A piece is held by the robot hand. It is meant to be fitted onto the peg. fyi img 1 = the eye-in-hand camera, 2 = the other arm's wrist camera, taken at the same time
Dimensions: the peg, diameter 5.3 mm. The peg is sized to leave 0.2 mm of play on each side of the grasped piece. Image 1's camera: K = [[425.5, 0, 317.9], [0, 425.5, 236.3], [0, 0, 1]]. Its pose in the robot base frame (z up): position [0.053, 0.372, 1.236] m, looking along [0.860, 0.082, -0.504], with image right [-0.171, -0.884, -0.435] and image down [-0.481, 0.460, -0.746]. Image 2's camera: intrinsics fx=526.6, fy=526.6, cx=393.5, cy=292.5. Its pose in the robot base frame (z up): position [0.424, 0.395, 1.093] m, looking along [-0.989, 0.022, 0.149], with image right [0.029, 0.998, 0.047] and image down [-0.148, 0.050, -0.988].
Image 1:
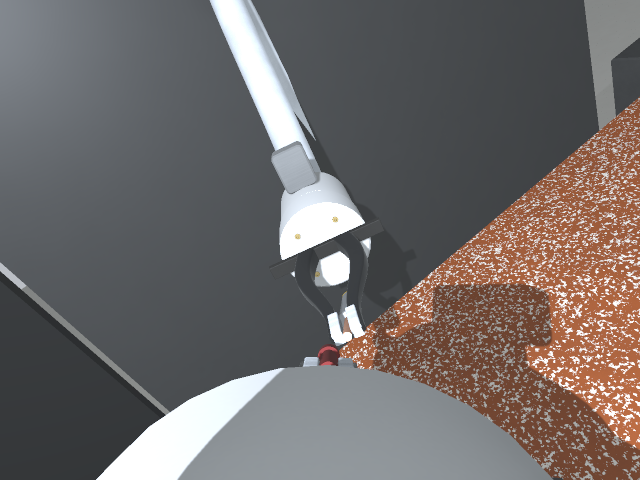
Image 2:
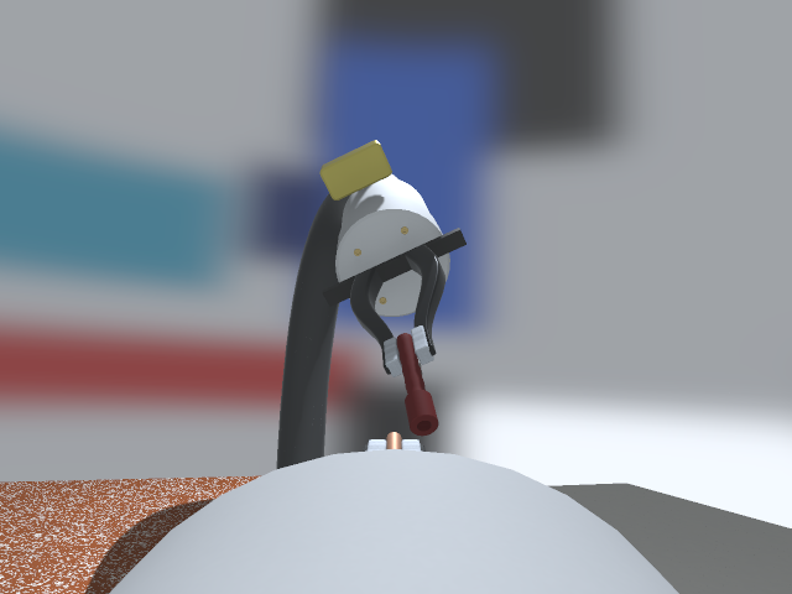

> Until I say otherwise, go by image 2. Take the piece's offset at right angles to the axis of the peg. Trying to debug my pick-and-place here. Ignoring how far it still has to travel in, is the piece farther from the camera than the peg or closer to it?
Farther
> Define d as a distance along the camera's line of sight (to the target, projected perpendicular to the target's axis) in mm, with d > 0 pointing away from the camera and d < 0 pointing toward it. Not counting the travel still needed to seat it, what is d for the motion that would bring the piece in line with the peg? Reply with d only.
-3
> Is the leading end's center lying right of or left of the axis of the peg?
Right
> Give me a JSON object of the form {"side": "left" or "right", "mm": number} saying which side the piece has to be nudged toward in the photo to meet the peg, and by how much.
{"side": "left", "mm": 12}
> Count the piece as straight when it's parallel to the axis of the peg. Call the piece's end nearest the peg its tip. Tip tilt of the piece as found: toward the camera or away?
As found, the tip is tilted 8° away from the camera.
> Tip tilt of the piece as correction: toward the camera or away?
As correction, the tip should be tilted 8° toward the camera.
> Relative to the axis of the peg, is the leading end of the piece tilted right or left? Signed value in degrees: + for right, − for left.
+6
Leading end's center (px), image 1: x=329, y=354
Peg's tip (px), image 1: x=347, y=336
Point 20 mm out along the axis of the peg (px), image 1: x=346, y=346
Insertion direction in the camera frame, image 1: [0.08, -0.02, 1.00]
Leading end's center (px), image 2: x=424, y=425
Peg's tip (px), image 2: x=394, y=438
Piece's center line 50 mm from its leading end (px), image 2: x=406, y=347
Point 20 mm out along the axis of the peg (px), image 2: x=394, y=405
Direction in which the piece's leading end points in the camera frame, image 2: [0.12, 0.51, -0.85]
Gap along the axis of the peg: 11 mm
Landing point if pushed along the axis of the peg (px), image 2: x=425, y=443
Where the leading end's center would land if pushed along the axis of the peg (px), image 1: x=330, y=349
